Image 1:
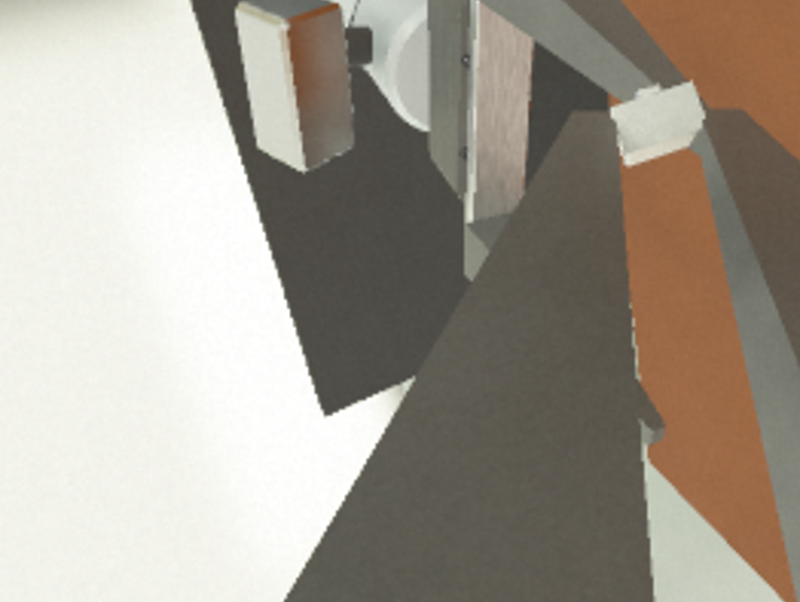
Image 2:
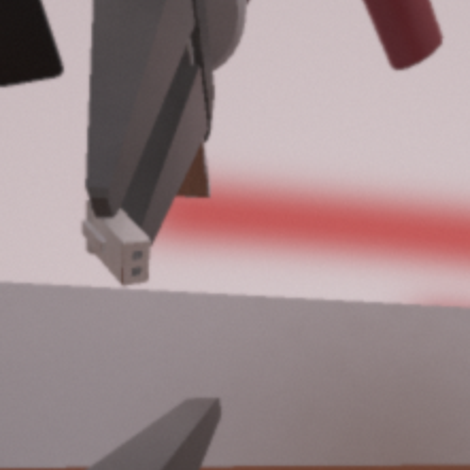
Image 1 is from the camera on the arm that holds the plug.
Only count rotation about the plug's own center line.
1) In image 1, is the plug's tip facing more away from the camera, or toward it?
away
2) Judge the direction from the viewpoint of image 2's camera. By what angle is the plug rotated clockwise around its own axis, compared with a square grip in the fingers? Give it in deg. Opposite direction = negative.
17
